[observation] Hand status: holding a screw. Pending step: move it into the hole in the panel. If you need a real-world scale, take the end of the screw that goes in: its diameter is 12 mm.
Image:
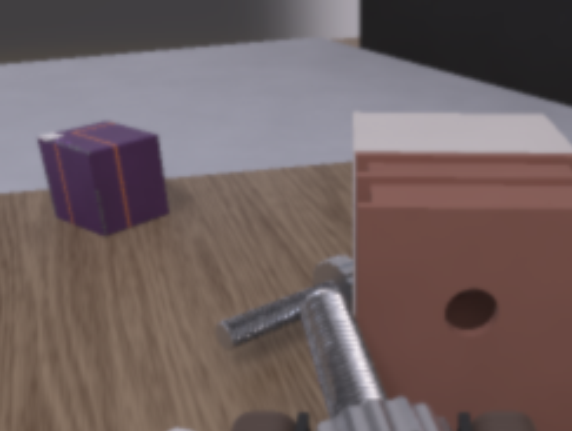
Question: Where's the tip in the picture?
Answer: (325,310)
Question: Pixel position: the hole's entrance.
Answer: (471,313)
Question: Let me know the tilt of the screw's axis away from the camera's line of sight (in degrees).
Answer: 31
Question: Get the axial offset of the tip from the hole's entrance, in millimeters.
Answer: 2
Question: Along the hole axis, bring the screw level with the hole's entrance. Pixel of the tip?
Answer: (325,305)
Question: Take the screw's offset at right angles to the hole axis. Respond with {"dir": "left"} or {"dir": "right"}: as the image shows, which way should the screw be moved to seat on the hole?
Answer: {"dir": "right"}
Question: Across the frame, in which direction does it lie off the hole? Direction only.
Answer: left
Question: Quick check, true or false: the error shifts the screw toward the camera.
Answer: True
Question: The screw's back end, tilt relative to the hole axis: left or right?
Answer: right
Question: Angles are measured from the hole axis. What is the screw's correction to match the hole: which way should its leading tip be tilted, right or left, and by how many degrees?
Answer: Right, 10 degrees
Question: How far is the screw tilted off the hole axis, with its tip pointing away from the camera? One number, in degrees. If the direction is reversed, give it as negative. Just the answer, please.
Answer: -3
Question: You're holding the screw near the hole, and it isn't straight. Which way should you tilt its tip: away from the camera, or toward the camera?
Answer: away
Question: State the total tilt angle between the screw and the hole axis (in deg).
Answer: 11
